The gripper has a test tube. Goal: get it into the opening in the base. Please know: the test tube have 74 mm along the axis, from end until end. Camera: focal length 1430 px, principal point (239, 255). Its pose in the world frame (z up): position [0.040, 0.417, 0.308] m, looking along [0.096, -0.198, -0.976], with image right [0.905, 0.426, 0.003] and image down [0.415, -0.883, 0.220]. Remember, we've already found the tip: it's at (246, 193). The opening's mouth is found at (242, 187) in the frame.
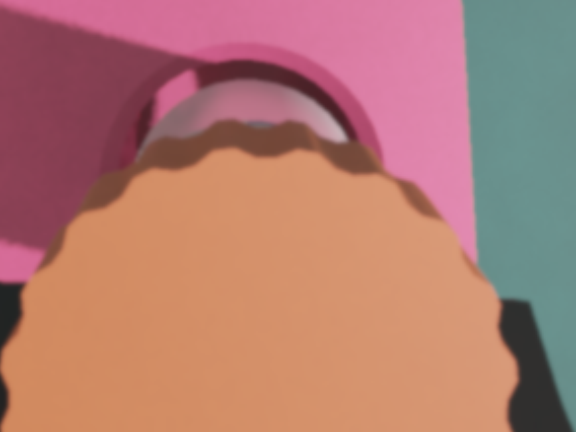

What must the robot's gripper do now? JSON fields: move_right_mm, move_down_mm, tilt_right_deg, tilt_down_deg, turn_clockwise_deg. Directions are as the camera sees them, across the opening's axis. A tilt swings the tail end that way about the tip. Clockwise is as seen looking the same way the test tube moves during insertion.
{"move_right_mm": -0.4, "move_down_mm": -0.1, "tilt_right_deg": 0, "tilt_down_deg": 0, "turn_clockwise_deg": 0}

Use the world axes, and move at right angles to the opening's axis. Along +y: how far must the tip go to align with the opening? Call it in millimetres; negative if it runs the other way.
-0.1

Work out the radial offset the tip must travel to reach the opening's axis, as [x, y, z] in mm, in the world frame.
[-0.4, -0.1, 0.0]

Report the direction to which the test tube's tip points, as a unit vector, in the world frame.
[0.00, 0.00, -1.00]

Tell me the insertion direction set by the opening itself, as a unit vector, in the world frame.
[0.00, 0.00, -1.00]
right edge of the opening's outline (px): (368, 187)
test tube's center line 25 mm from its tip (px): (248, 239)
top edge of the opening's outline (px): (242, 60)
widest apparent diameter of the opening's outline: 252 px
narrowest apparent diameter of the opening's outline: 247 px
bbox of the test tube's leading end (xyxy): [144, 91, 348, 292]
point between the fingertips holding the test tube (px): (254, 318)
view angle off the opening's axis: 10.0 degrees
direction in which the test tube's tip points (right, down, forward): [-0.01, -0.22, 0.98]

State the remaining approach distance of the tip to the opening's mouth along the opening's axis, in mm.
Unclear from nearly end-on: about 0 to 9 mm. A look from the side would settle it.
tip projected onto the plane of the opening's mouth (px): (246, 188)
